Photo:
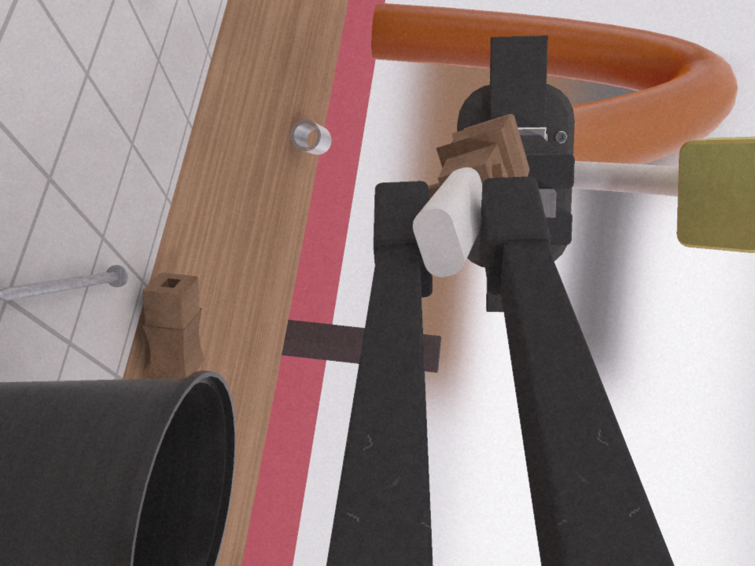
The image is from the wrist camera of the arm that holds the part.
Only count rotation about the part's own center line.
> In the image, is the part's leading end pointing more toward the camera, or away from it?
away

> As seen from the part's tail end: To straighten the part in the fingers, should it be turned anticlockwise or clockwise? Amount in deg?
clockwise, 16.6°

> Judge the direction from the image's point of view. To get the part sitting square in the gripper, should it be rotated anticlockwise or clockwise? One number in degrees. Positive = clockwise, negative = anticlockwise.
+16.6
